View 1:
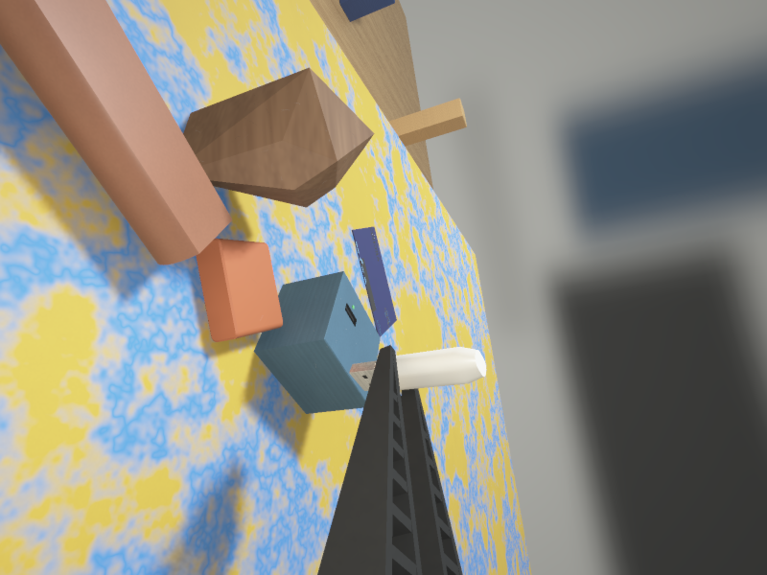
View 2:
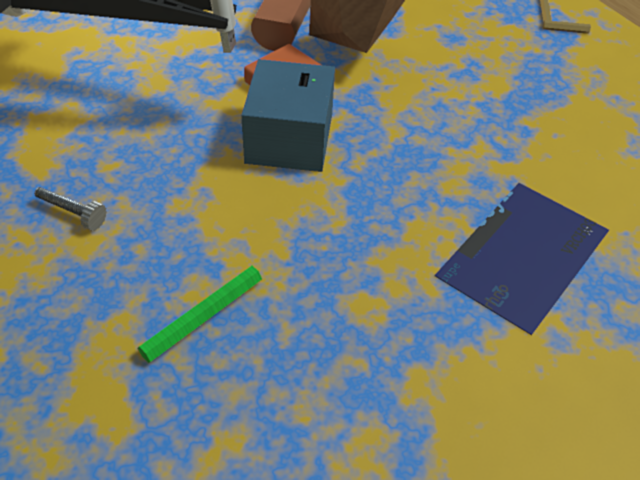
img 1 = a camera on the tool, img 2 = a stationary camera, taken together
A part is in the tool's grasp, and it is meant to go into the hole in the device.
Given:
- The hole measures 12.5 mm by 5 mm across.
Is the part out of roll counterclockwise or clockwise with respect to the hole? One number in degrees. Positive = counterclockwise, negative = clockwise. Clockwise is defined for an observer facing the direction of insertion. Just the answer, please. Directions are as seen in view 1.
-2
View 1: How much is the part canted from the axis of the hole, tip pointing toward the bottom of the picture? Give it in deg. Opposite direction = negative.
0
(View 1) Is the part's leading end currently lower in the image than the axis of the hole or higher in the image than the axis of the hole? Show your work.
Tip at (358, 377), hole at (351, 314)
Gap along the axis ≈ 12.8 mm
Pushed straight in, it lands at (329, 381)
Its miss has a component of 61.8 px toward the bottom of the picture
Scale that way ≈ 2.27 px/mm
Offset = 61.8 / 2.27 = 27.2 mm
Final answer: Lower
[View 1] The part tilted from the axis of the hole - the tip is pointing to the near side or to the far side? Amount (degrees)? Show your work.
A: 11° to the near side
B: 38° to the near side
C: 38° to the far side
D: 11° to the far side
If it were straight, the part would be seen about 66° from end-on
It's seen about 55° from end-on
Its tail end leans 66 - 55 = 11° to the near side, so its tip points to the far side
Final answer: D
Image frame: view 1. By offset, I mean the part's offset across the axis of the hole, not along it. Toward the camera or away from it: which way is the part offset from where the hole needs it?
Toward
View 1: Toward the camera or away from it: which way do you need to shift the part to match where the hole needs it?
Away
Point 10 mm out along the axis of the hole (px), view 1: (370, 311)
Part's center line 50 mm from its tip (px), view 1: (478, 363)
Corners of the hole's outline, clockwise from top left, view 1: (346, 302), (356, 320), (355, 327), (344, 309)
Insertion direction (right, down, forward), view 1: [-0.93, 0.19, 0.32]
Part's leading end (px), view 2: (229, 48)
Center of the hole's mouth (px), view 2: (304, 79)
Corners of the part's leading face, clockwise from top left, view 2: (228, 43), (236, 43), (231, 53), (223, 53)
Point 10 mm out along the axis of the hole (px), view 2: (304, 64)
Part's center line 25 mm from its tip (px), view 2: (222, 3)
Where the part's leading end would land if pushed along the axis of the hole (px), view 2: (231, 67)
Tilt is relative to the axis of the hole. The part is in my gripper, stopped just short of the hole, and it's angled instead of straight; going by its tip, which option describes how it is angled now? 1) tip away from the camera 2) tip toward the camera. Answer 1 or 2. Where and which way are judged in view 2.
2
